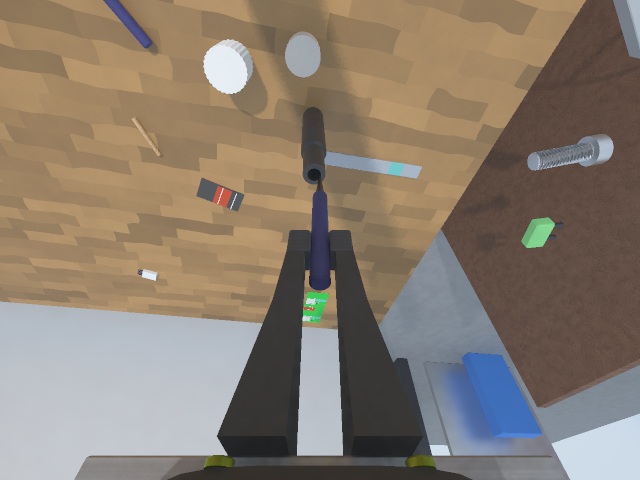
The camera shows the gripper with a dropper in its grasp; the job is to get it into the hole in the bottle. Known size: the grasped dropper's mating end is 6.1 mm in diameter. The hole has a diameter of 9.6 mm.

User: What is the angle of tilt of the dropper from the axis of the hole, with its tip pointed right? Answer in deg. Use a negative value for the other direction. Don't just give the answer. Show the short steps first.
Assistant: Tip at x=319, y=175
50 mm back along its center line: x=319, y=212
If it were straight, that would be at x=322, y=219
The difference has a component of 2.1 px left
At about 1.78 px/mm, that's 2.1 / 1.78 = 1.2 mm
Its tail end leans asin(1.2 / 50) = 1° that way, so its tip points right
Final answer: 1

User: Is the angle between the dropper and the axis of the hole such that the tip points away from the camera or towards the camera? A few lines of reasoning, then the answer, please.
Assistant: Tip at x=319, y=175
50 mm back along its center line: x=319, y=212
If it were straight, that would be at x=322, y=219
The difference has a component of 6.9 px towards the camera
At about 1.42 px/mm, that's 6.9 / 1.42 = 4.9 mm
Its tail end leans asin(4.9 / 50) = 6° that way, so its tip points away from the camera
Final answer: Away

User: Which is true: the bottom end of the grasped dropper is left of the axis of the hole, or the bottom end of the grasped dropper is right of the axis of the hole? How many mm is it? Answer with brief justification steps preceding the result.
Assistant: Tip at x=319, y=175, hole at x=314, y=174
Gap along the axis ≈ 1.3 mm
Pushed straight in, it lands at x=319, y=174
Its miss has a component of 5.8 px right
Scale that way ≈ 1.42 px/mm
Offset = 5.8 / 1.42 = 4.1 mm
Final answer: 4.1 mm right

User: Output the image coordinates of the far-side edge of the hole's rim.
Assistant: x=314, y=180

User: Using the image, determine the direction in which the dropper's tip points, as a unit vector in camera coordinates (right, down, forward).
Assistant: [0.00, -0.60, 0.80]

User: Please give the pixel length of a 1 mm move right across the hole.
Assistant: 1.4

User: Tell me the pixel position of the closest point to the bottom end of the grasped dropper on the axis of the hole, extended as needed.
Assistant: x=314, y=175
